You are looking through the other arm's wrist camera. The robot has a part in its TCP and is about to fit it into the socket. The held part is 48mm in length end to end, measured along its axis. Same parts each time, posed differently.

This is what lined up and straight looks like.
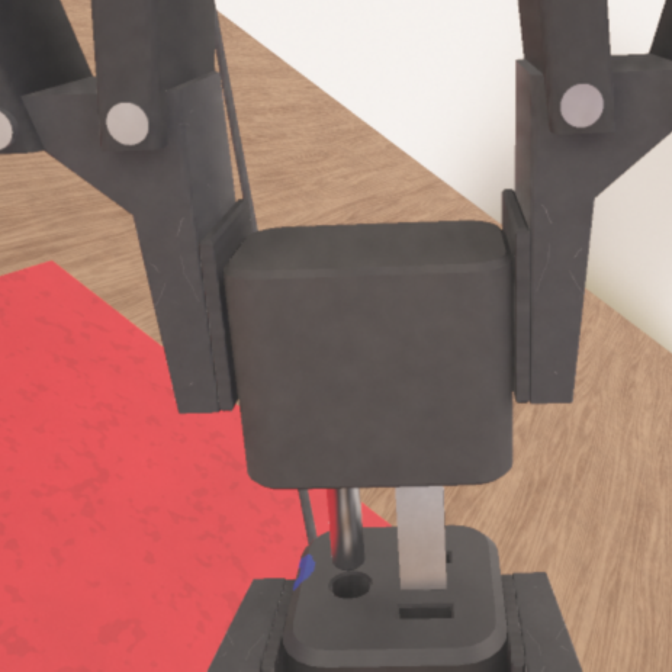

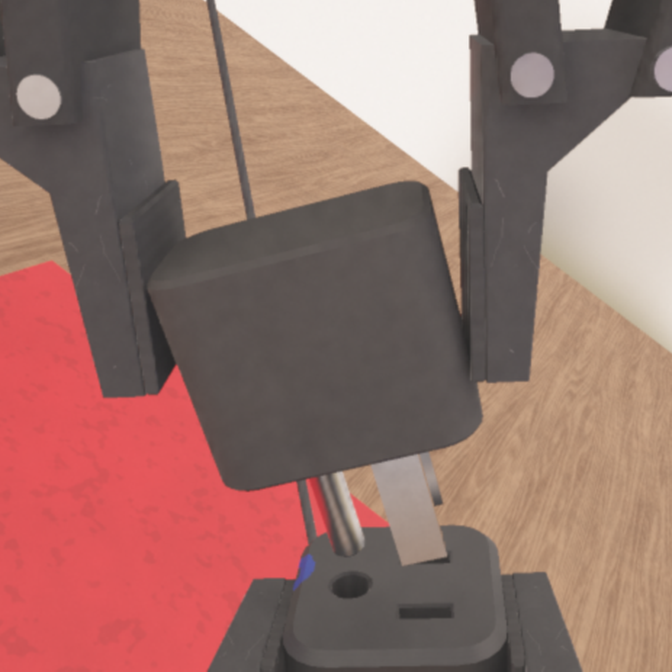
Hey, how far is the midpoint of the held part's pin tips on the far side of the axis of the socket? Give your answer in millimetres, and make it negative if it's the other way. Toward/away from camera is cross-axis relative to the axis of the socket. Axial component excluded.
-0.4
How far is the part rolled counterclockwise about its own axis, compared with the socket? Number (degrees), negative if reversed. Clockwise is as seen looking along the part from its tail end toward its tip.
+2
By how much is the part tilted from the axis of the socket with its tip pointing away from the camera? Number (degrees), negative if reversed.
+1
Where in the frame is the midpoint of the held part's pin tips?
(389, 540)

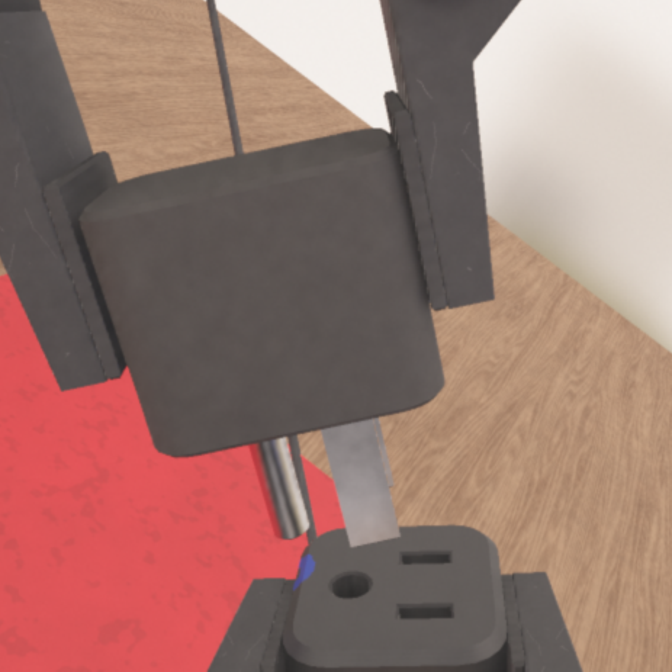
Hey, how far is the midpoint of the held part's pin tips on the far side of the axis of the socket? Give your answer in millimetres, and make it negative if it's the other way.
-8.0
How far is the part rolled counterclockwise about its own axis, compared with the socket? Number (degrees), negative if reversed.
+6
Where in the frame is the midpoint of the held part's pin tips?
(336, 522)

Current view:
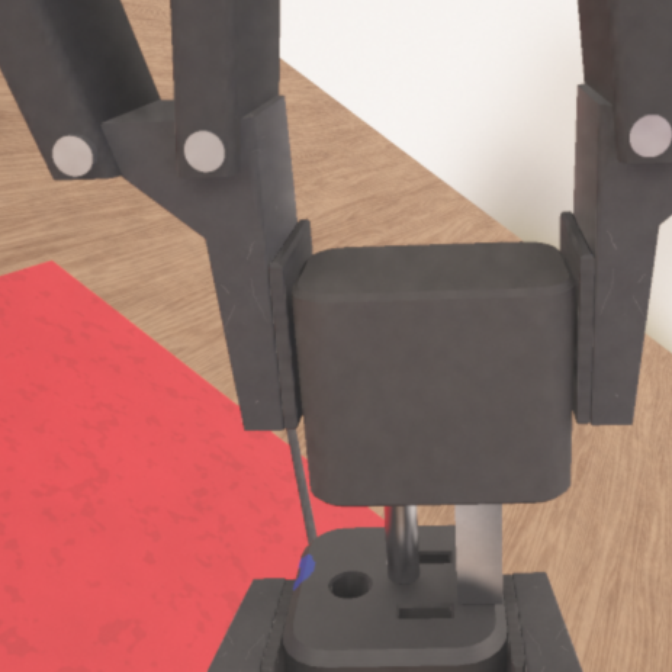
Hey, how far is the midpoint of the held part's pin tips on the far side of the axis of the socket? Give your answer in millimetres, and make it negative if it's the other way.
+0.9
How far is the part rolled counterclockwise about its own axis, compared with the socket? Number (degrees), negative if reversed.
0
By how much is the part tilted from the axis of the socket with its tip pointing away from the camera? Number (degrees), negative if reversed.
0
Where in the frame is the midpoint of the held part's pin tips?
(443, 576)

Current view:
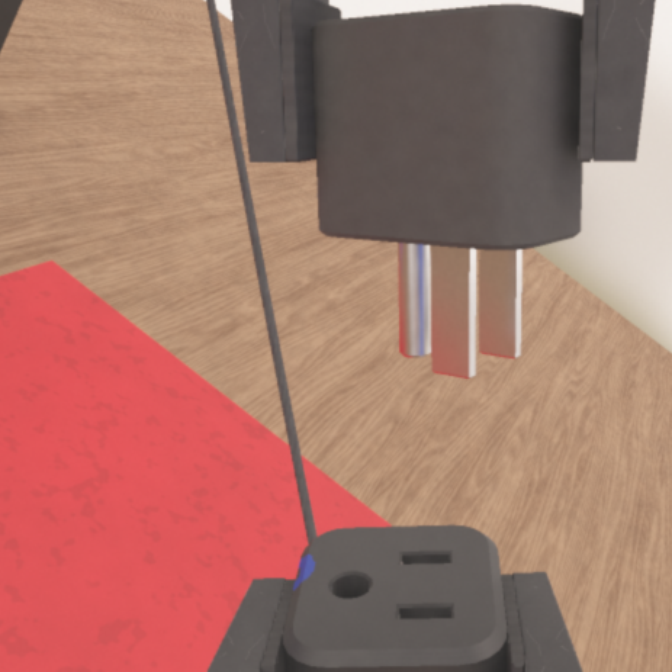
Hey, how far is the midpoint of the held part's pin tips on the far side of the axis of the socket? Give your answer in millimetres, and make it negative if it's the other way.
+11.9
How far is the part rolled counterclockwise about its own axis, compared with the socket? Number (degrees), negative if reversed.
-34
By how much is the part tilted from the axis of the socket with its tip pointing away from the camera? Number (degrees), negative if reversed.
-8
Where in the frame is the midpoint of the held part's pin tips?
(447, 360)

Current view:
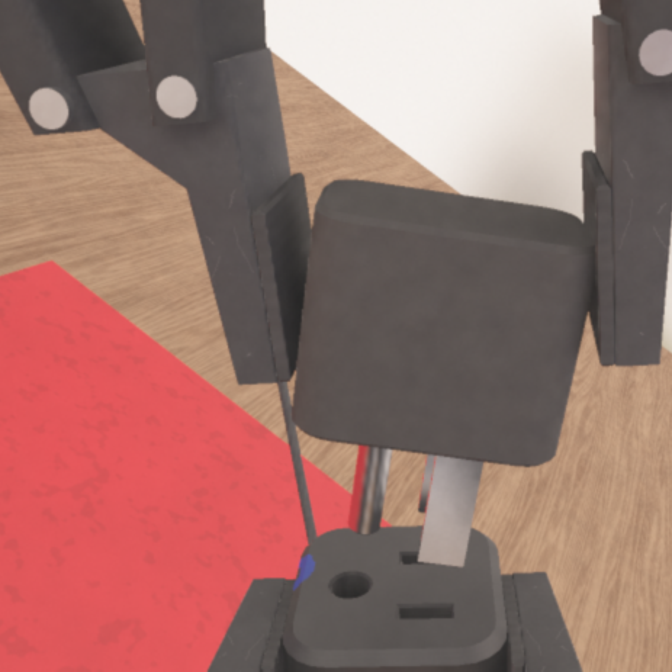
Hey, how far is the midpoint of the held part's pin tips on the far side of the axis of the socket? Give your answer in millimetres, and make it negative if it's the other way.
+0.7
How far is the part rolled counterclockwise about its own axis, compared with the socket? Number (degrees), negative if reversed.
+1
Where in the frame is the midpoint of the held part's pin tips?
(403, 532)

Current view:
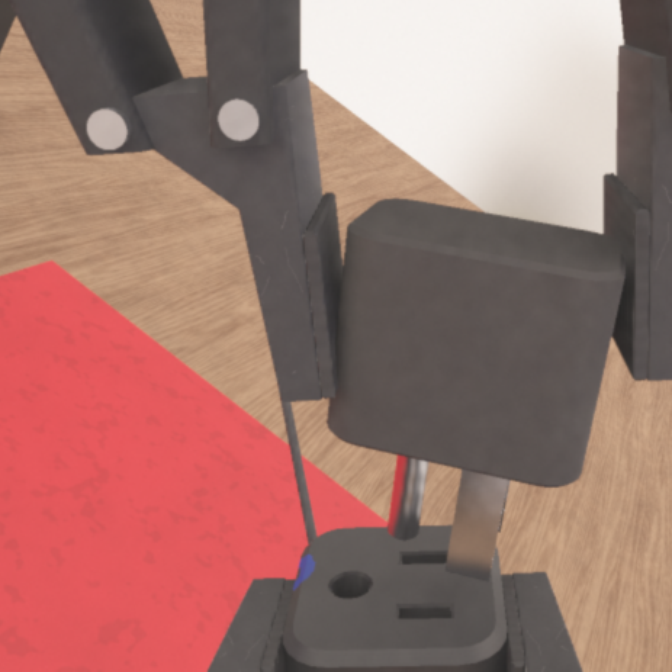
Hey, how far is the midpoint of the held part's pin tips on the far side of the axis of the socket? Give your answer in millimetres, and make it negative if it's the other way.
+3.5
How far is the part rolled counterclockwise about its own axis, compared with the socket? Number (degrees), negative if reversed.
-11
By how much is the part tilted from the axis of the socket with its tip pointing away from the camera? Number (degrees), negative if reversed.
+1
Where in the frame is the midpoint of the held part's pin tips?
(440, 542)

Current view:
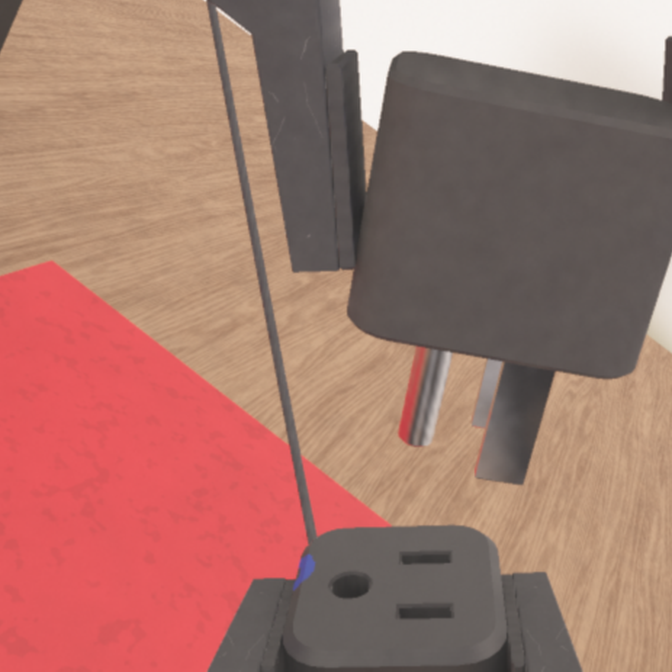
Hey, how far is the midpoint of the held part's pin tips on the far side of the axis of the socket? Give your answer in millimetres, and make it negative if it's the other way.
-3.7
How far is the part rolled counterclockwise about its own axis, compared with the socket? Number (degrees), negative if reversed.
0
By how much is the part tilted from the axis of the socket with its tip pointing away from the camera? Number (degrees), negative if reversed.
+4
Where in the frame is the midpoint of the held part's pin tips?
(457, 446)
